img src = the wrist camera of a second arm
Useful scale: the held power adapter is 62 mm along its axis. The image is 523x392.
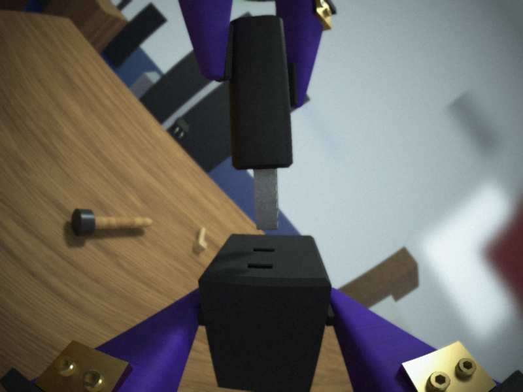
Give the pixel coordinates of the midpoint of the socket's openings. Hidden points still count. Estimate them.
[261, 257]

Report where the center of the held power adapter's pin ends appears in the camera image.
[268, 223]

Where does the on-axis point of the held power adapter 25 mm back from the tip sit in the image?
[265, 145]

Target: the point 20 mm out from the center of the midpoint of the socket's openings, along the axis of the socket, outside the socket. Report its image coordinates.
[261, 195]

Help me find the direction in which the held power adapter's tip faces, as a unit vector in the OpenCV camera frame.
[0.05, 0.99, 0.16]

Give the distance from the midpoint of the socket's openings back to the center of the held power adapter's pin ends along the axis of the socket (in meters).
0.0103

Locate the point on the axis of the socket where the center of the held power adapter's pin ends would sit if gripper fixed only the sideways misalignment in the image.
[261, 226]

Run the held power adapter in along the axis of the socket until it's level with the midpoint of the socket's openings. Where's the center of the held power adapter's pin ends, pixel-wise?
[268, 252]

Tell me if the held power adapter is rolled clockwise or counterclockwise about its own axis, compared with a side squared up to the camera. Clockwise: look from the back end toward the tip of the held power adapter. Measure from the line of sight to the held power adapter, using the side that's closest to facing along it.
Clockwise

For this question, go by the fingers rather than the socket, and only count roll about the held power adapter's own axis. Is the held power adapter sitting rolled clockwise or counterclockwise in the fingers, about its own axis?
Counterclockwise

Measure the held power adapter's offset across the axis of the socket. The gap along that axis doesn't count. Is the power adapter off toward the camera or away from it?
away

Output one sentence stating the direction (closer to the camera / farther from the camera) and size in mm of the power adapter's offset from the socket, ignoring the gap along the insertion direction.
The power adapter is 3.9 mm farther from the camera.

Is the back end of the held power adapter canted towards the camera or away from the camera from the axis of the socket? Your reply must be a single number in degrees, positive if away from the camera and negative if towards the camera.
-1

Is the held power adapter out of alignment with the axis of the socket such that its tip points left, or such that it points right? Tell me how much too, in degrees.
3 deg right

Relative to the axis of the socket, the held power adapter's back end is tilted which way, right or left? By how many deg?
3 deg left

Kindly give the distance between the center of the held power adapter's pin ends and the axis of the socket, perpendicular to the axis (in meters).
0.0045
